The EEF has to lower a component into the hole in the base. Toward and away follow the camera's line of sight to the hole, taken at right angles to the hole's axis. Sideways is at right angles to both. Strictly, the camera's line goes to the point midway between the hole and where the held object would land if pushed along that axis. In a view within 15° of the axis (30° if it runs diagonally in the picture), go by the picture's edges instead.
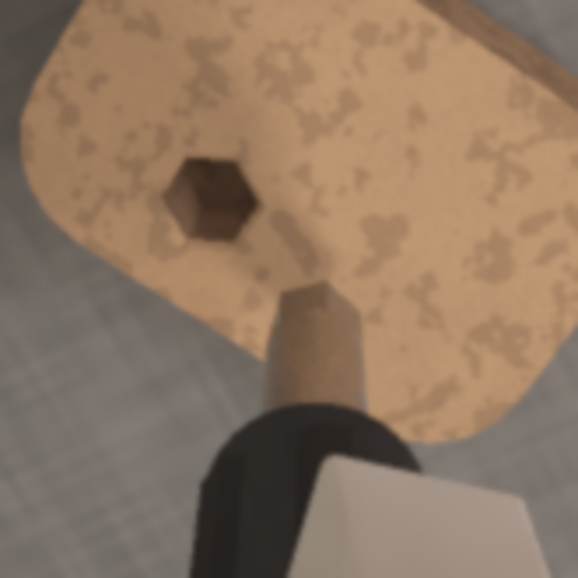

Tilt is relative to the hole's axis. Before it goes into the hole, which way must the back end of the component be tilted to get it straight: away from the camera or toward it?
The back end must be tilted 5° away from the camera.

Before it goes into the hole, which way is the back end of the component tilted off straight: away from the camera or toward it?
The back end is tilted 5° toward the camera.

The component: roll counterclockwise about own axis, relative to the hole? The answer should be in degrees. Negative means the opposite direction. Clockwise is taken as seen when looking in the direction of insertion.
17

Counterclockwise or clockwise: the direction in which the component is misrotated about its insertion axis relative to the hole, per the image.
counterclockwise

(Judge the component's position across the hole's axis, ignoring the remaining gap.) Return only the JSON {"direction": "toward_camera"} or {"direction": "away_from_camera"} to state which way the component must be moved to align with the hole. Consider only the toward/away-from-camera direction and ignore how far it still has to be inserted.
{"direction": "toward_camera"}

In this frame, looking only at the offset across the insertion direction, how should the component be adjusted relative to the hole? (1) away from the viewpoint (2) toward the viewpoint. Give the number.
2

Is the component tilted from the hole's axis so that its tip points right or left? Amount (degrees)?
left, 6°

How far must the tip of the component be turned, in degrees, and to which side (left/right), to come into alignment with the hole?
6 degrees, right

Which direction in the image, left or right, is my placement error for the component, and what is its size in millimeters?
Right, 15 mm

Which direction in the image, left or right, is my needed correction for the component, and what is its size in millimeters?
Left, 15 mm

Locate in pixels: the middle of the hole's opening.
[209, 202]

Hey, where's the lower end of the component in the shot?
[314, 322]

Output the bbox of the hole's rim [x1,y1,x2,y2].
[163, 159, 255, 244]

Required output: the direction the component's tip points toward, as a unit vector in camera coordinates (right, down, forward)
[-0.03, -0.40, 0.92]

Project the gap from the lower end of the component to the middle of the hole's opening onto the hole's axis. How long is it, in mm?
11 mm

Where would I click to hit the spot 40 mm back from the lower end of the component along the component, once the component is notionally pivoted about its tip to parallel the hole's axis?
[255, 487]

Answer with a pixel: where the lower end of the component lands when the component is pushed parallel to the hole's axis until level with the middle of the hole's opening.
[327, 287]
